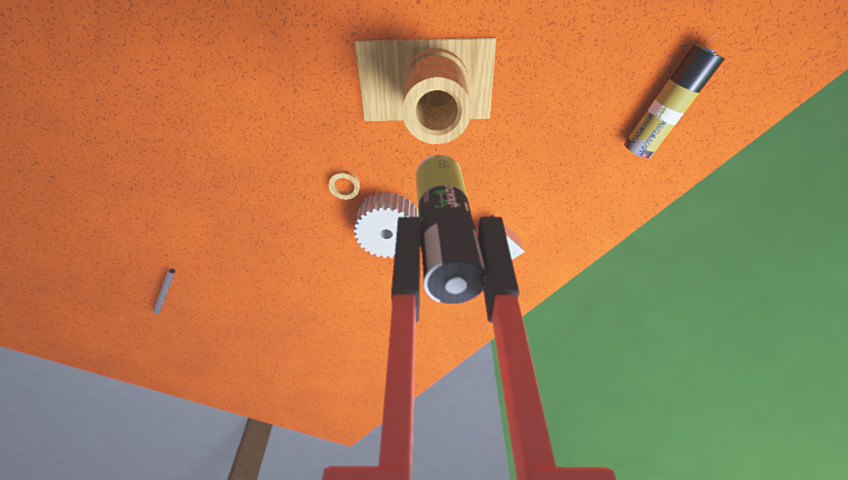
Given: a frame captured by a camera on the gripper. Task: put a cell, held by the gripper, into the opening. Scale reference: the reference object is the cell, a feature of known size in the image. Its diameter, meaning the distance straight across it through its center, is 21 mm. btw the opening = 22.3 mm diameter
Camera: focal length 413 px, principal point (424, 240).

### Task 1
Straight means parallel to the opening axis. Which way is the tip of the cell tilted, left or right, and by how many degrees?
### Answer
Left, 3.5 degrees

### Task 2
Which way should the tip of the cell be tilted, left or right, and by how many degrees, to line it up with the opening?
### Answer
Right, 3.5 degrees

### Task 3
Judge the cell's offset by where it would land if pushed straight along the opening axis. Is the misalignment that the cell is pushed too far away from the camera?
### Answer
Yes
